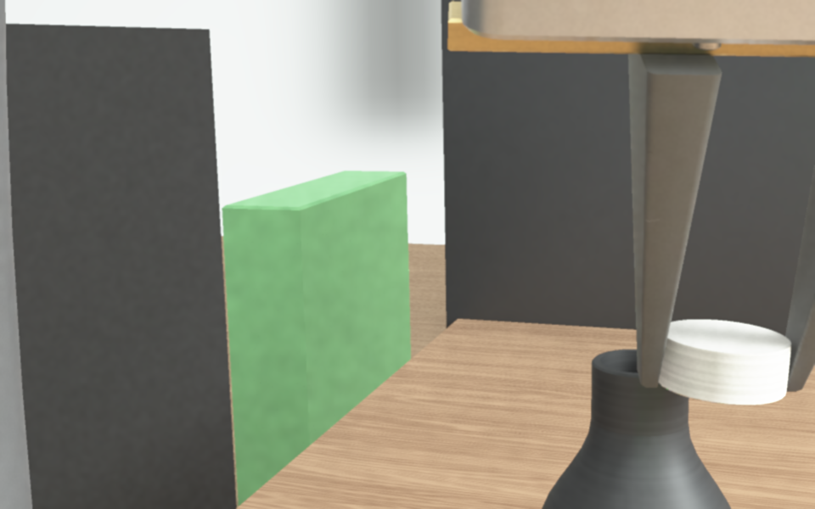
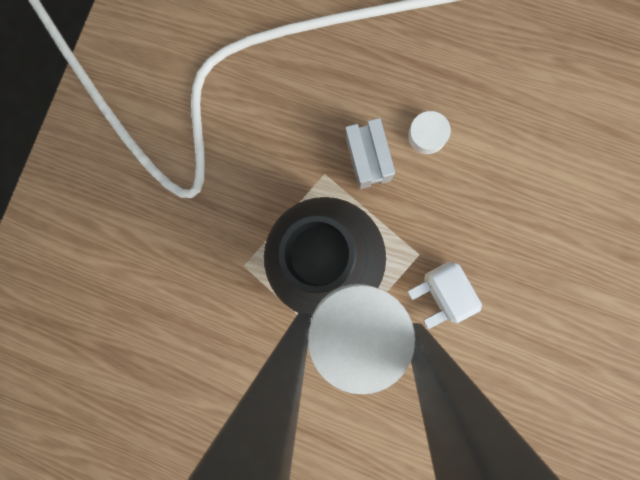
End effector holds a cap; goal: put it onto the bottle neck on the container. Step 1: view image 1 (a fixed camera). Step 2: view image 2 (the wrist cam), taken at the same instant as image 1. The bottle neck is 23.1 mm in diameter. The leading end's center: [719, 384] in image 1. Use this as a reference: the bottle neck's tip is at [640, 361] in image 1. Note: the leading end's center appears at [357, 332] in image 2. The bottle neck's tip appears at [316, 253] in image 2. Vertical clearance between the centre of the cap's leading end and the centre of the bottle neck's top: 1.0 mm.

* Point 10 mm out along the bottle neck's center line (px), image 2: [313, 252]
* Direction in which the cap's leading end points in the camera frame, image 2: [0.00, 0.06, 1.00]
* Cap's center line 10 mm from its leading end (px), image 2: [361, 338]
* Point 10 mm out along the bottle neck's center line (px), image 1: [641, 321]
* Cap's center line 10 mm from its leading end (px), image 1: [724, 340]
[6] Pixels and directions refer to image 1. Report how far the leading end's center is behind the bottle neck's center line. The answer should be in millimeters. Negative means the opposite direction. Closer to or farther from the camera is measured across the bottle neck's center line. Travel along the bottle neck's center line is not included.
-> -18.1
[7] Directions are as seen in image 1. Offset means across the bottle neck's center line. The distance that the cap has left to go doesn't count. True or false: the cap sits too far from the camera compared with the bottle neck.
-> False
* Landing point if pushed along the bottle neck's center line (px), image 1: [719, 388]
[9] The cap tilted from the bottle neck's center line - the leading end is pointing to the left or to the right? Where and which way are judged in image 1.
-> Left
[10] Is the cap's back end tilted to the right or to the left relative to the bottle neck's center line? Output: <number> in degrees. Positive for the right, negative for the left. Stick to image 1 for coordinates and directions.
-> 3
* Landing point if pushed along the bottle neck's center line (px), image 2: [357, 331]
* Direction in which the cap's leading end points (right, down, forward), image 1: [-0.04, 0.98, 0.19]
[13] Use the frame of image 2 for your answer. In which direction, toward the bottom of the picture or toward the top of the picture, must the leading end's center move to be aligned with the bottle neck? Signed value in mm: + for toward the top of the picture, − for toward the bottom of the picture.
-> 22.4
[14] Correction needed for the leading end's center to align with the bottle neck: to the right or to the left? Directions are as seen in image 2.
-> Left
